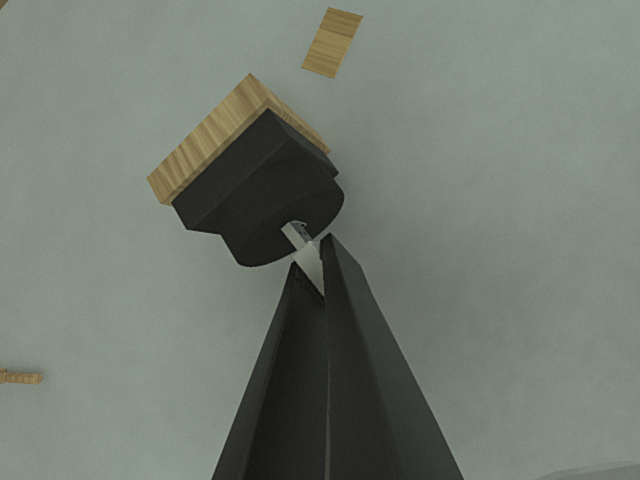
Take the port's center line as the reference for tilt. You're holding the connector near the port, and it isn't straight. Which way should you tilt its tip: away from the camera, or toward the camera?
away
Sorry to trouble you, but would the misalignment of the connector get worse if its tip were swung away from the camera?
No
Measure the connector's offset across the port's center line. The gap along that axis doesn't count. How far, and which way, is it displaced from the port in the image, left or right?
2 mm left
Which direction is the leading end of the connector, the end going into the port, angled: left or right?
left
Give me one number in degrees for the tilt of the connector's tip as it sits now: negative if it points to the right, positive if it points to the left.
+4.4°
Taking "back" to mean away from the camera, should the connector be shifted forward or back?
back
